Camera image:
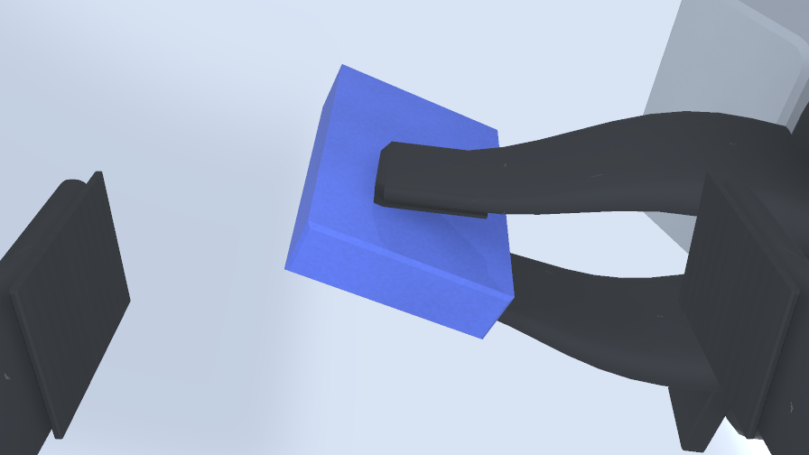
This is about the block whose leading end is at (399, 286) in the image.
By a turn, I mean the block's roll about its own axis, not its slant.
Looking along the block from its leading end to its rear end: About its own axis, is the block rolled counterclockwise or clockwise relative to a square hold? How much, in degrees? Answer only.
19 deg clockwise
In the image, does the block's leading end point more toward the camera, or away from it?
toward
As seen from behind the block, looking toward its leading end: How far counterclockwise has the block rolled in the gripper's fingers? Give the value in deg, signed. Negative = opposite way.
19
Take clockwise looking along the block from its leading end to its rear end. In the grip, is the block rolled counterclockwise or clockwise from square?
clockwise
